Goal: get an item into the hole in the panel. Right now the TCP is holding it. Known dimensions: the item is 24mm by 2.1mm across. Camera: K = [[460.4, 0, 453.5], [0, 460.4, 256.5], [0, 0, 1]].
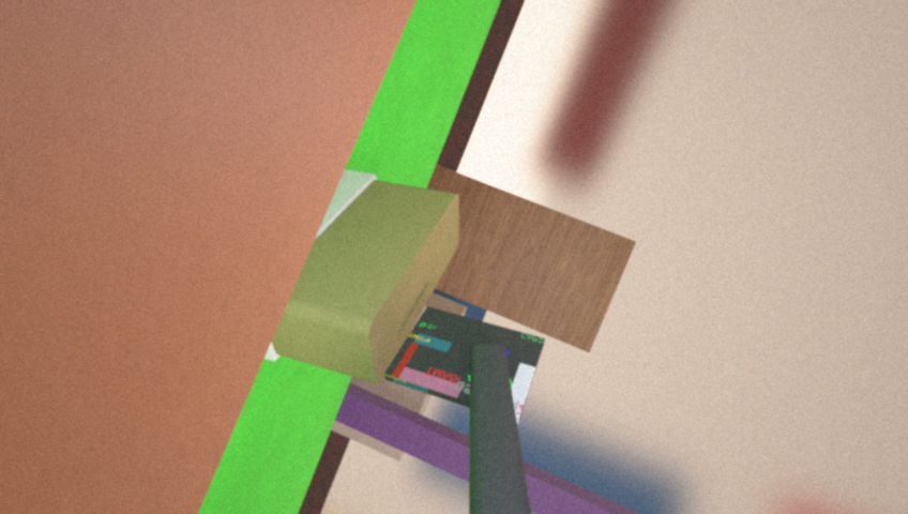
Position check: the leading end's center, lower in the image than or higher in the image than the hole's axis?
Lower

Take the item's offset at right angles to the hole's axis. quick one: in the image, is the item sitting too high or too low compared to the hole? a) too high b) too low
b

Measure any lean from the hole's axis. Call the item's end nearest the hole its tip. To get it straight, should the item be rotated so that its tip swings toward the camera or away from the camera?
Toward the camera

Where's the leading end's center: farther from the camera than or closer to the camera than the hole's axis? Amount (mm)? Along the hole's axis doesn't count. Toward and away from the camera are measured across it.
20.0 mm closer

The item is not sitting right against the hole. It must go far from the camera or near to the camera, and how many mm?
Far from the camera, by 20.0 mm.
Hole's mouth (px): [414, 305]
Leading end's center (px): [407, 340]
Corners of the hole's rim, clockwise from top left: [429, 277], [429, 283], [398, 337], [397, 331]
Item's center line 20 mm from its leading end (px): [483, 363]
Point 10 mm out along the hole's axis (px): [446, 313]
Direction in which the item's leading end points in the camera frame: [-0.93, -0.22, 0.30]
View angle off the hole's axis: 72°
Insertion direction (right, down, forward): [-0.95, -0.20, 0.26]
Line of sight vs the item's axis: 69°
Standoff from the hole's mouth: 7.0 mm
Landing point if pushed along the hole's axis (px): [381, 333]
